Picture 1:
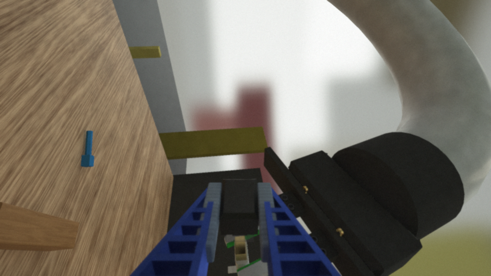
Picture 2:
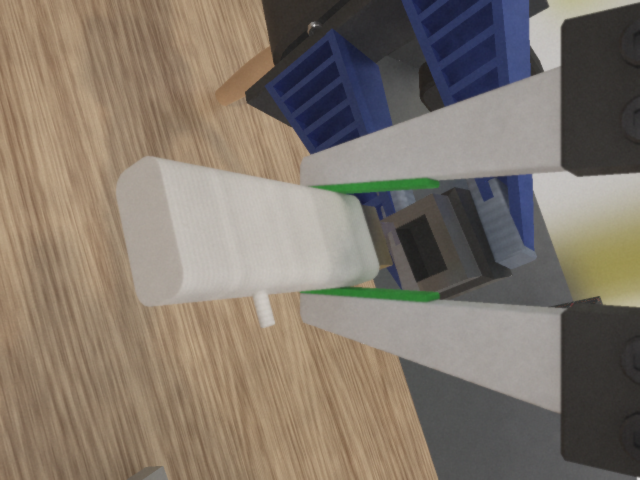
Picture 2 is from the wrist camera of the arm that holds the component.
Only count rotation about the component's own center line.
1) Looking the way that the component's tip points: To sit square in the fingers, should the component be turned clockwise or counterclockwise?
clockwise

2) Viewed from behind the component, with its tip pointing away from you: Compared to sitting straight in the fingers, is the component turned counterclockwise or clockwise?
counterclockwise

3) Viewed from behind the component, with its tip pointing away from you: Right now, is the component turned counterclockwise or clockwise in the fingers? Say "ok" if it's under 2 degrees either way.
counterclockwise

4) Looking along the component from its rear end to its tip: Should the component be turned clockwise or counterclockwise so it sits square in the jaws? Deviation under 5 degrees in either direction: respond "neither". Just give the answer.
clockwise
